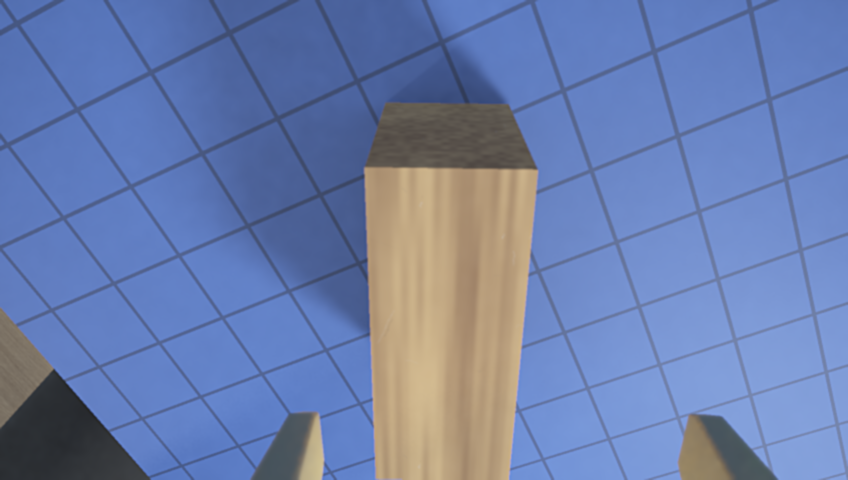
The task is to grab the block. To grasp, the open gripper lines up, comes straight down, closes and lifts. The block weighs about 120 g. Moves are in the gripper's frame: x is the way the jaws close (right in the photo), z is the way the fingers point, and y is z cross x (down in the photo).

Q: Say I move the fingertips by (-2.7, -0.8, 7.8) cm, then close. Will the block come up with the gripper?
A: No.

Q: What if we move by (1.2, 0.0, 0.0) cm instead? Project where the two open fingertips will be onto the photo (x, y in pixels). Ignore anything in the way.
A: (399, 437) and (762, 440)

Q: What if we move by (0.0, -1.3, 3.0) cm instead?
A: (342, 273) and (638, 274)

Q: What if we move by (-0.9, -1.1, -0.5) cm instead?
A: (247, 404) and (643, 406)
